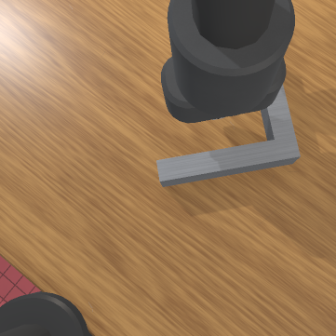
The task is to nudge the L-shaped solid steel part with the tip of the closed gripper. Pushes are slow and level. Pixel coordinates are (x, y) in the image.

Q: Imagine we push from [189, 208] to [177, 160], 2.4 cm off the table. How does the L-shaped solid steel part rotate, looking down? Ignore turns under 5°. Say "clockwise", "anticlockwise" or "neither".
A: clockwise
